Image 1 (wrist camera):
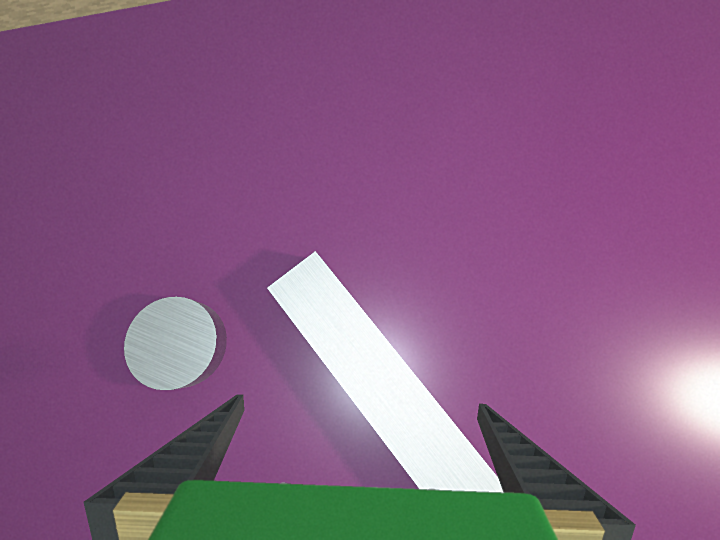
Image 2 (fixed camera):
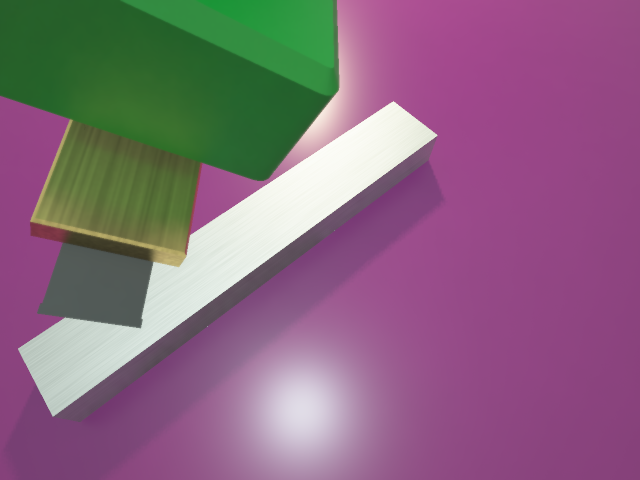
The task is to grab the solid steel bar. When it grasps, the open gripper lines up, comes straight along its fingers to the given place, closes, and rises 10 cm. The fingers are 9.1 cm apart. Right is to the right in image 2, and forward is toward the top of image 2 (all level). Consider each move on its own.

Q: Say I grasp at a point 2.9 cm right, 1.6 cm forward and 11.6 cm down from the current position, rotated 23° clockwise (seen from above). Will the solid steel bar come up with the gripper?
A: No.

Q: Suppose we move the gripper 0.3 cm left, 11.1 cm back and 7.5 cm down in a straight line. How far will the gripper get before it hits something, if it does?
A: All the way

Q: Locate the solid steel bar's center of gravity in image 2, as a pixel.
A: (260, 237)
